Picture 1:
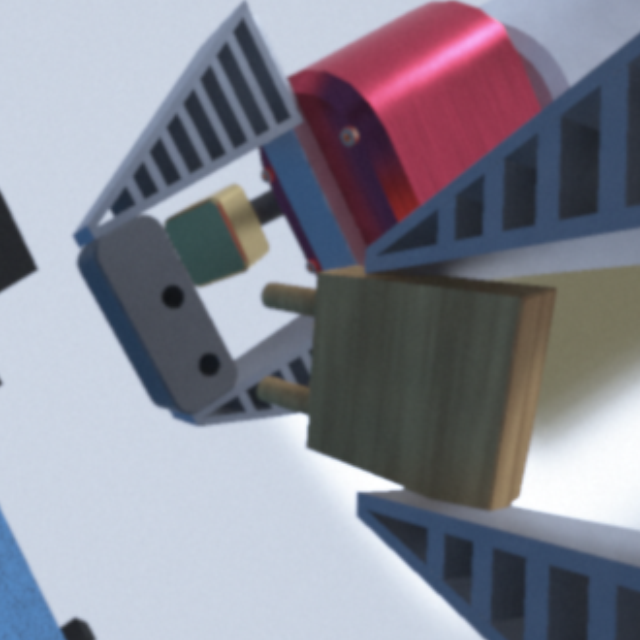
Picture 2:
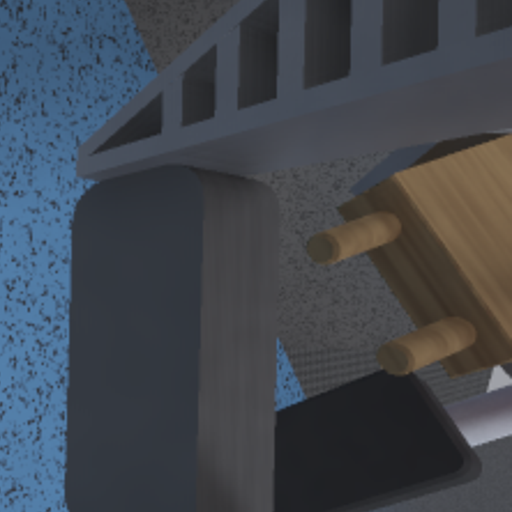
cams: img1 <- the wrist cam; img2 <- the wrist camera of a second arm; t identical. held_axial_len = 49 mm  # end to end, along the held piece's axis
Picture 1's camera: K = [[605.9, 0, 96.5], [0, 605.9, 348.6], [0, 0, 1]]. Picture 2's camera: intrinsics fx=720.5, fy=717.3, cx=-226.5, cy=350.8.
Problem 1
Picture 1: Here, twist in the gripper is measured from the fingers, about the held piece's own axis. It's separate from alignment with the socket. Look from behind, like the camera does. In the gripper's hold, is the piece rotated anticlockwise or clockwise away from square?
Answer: It's rotated anticlockwise by 14 degrees.
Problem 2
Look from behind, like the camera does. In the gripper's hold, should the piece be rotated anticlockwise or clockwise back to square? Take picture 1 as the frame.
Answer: It should be rotated clockwise by 14 degrees.
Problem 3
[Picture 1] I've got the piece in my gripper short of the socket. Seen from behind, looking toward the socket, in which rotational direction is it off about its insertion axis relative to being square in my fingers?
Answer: Counter-clockwise
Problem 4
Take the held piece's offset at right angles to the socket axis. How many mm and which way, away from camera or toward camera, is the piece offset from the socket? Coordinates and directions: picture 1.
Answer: 1.9 mm away from the camera.
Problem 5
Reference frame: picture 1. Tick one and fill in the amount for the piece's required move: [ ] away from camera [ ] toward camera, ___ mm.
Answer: Toward camera, 1.9 mm
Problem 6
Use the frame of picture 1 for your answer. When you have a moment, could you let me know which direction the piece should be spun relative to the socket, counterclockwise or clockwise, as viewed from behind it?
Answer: Counterclockwise
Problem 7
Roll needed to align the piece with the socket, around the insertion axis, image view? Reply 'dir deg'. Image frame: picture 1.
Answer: ccw 22
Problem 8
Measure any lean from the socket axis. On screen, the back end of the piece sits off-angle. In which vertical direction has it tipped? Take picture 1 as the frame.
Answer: Down
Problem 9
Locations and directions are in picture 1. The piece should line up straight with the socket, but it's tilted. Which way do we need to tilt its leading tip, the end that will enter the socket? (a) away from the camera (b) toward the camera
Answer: a
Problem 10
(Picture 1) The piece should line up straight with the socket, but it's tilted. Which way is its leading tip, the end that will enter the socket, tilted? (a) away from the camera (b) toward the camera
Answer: b
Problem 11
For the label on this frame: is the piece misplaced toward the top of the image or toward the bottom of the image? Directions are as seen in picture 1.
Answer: Bottom
